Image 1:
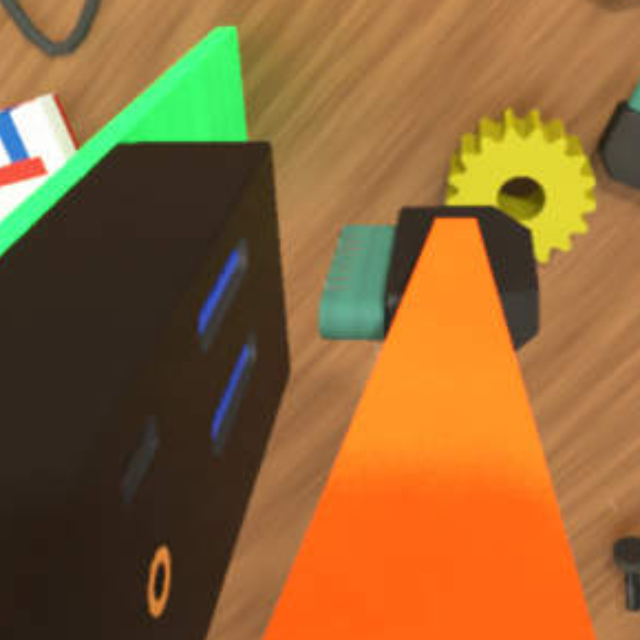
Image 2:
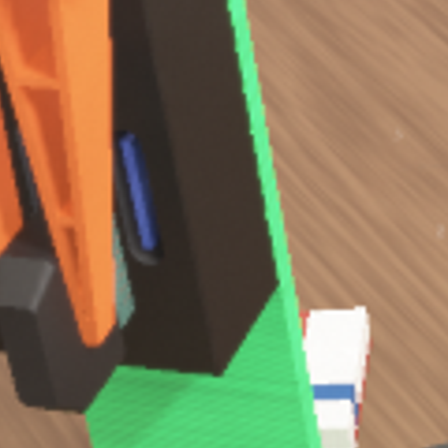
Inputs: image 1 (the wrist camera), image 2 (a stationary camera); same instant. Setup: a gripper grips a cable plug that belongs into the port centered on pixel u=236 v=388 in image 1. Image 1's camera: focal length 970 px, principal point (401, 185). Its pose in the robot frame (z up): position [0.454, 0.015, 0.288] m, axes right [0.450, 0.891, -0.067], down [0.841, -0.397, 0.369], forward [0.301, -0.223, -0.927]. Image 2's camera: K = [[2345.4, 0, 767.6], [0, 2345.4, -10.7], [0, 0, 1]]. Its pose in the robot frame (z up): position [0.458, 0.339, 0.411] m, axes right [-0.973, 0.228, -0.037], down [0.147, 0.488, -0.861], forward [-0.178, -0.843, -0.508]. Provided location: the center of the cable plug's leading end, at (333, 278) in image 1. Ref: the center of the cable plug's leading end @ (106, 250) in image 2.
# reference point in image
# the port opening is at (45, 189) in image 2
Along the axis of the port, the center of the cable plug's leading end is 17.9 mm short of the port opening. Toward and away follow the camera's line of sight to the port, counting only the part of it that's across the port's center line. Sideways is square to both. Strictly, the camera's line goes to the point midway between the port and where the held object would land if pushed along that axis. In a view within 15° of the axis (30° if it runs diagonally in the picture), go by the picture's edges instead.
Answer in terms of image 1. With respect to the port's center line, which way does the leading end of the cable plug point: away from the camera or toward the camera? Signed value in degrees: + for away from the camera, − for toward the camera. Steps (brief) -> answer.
If it were straight, the cable plug would be seen about 82° from end-on
It's seen about 82° from end-on
Its tail end leans 82 - 82 = 0°
Final answer: 0
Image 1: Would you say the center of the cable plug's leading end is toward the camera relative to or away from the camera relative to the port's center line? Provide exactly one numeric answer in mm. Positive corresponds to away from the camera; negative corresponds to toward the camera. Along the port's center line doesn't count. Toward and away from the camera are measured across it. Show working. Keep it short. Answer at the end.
Image 1: leading end at (333, 278), port at (236, 388)
Image 2: leading end at (106, 250), port at (45, 189)
Let g be the gap along the axis, d the offset away from image 1's camera, and s the offset downward in image 1
s ≈ -18.0 mm
In image 1 it looks 14.3 mm out along the axis: 0.97 g + 0.24 d + 0.01 s = 14.3
In image 2 it looks 2.4 mm out along the axis: 0.72 g + 0.69 d + 0.12 s = 2.4
Solving: g = 17.9 mm, d = -12.1 mm
Final answer: -12.1
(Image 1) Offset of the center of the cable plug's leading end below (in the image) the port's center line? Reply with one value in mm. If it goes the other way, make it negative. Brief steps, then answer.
Leading end at (333, 278), port at (236, 388)
Gap along the axis ≈ 17.9 mm
Pushed straight in, it lands at (222, 278)
Its miss has a component of 110.6 px up in the image
Scale that way ≈ 6.16 px/mm
Offset = 110.6 / 6.16 = 18.0 mm
Final answer: -18.0
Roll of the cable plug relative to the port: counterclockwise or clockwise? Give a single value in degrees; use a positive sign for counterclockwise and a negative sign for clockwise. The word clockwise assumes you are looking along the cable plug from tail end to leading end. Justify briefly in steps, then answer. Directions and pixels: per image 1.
Across its leading end, its midline runs from (332, 259) to (334, 296)
Matched to the port, that would run from (332, 259) to (334, 296)
So it's rolled about 0°
Final answer: 0
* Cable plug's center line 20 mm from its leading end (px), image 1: (459, 278)
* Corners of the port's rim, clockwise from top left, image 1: (254, 323), (257, 357), (215, 466), (210, 426)
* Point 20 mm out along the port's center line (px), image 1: (354, 390)
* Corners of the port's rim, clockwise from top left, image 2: (12, 120), (47, 124), (78, 256), (44, 252)
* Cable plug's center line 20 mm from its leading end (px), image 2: (56, 316)
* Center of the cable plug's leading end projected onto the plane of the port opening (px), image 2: (146, 194)
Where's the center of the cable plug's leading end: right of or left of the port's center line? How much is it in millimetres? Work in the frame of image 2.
15.9 mm right
